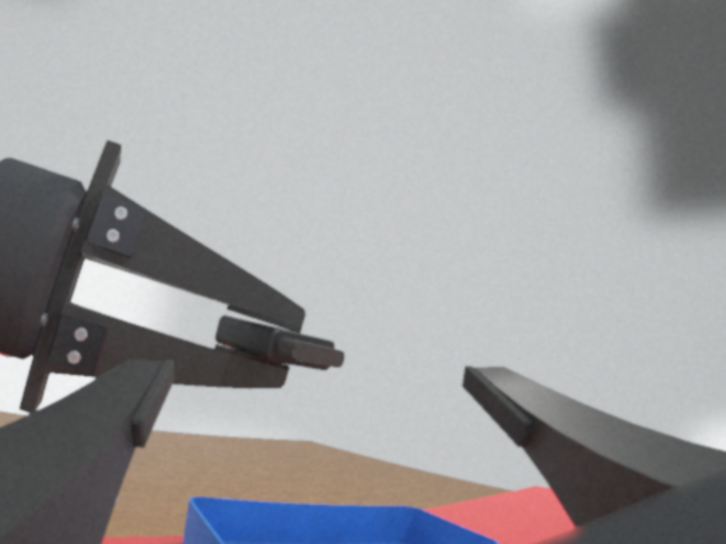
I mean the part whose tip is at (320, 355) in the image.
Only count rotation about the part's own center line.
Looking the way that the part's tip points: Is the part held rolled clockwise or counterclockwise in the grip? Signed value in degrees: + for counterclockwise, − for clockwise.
-4

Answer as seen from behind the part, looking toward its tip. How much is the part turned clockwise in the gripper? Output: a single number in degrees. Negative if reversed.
4

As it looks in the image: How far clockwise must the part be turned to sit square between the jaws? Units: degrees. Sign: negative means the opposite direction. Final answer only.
4

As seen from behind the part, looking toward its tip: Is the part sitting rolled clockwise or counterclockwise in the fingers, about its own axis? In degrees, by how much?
4 degrees clockwise
